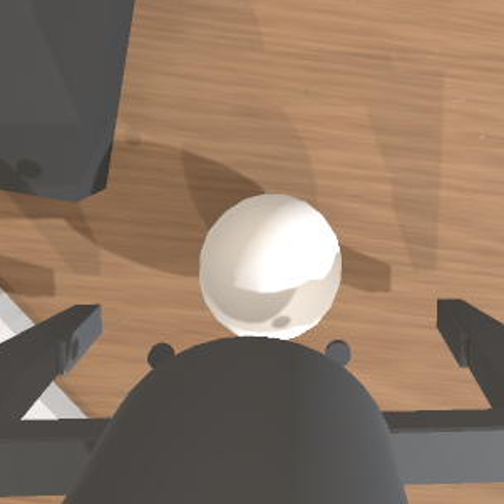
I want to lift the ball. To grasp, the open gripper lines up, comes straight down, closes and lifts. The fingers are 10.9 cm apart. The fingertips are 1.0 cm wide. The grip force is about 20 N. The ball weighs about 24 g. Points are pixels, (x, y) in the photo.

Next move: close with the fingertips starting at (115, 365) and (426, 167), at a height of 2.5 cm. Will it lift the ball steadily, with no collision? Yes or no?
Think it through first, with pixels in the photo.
Way in: clear.
The fingers overlap it by 1.7 cm from their tips.
Width at the pads: 4.0 cm
Once gripped, the pads press on it about 10° from head-on.
Weight: about 24 g
Center of mass: (271, 264), 0.1 cm horizontally from the middle of where it's gripped
The pads can hold that.
Answer: Yes
